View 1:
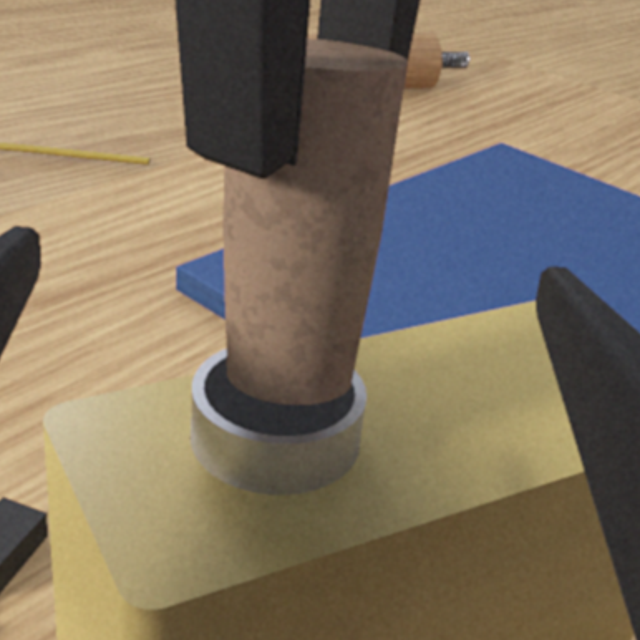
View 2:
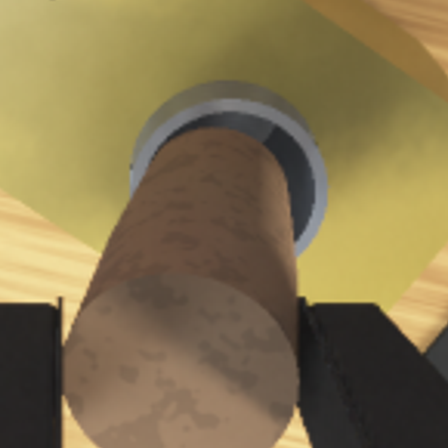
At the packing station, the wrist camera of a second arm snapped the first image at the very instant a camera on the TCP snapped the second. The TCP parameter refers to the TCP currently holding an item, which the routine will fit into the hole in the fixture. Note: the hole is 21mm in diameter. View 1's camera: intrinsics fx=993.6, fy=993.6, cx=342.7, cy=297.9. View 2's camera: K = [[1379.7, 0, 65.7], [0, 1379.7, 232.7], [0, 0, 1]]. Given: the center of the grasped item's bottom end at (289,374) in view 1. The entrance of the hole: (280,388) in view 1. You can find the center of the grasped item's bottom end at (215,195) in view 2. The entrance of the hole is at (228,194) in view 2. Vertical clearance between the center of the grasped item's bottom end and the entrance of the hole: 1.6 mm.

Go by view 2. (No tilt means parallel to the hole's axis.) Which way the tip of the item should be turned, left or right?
It should be turned to the left.
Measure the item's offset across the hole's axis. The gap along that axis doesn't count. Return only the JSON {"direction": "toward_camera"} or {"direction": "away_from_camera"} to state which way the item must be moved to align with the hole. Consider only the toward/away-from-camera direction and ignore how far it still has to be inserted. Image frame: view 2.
{"direction": "away_from_camera"}
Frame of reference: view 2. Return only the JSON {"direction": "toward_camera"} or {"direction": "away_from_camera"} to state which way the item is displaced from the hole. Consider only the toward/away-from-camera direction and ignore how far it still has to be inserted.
{"direction": "toward_camera"}
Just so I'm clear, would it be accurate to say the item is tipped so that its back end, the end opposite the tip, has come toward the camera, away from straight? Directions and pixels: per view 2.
No
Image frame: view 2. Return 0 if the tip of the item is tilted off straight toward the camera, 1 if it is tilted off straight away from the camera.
0
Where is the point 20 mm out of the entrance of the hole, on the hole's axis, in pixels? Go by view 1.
(290,261)
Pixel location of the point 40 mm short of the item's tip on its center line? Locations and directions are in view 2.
(182,359)
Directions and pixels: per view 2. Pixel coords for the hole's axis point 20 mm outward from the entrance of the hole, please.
(238,256)
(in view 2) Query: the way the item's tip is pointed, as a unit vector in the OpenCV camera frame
[0.17, -0.41, 0.89]
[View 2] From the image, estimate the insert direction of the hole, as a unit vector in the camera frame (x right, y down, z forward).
[0.06, -0.36, 0.93]
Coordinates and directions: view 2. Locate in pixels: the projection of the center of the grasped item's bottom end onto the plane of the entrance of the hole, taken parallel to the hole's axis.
(214,190)
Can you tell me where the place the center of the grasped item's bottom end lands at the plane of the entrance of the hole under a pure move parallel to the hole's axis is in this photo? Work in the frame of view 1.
(289,383)
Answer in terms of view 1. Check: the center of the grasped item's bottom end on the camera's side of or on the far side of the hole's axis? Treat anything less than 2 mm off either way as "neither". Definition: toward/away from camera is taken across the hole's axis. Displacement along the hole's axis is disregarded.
neither
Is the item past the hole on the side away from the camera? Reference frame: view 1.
Yes
